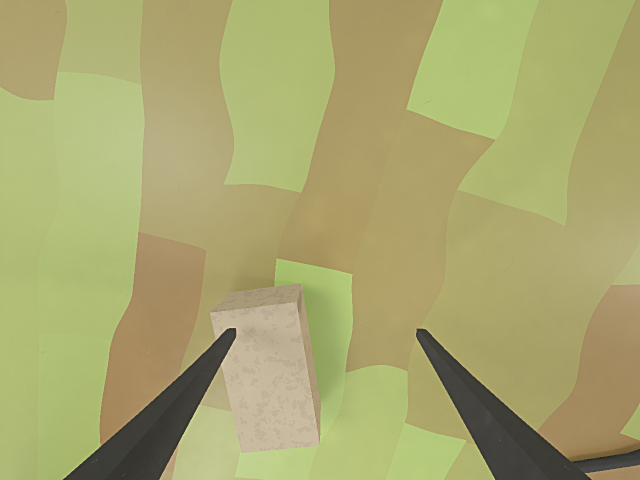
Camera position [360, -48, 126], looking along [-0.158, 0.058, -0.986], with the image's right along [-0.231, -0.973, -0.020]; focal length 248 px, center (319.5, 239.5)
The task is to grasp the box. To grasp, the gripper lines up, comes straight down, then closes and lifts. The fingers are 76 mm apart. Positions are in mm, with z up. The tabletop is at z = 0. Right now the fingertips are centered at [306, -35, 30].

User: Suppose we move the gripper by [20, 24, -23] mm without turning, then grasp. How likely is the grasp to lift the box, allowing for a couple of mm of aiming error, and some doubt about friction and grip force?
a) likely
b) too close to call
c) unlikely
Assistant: c

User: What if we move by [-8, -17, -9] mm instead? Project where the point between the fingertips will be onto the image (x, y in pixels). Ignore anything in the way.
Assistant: [366, 330]

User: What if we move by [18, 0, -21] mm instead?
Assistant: [317, 277]

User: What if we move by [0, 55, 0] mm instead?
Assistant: [202, 357]

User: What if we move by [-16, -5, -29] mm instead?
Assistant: [341, 328]

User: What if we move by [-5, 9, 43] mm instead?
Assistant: [295, 446]

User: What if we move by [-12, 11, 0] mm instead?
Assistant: [306, 362]

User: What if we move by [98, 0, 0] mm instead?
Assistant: [263, 85]
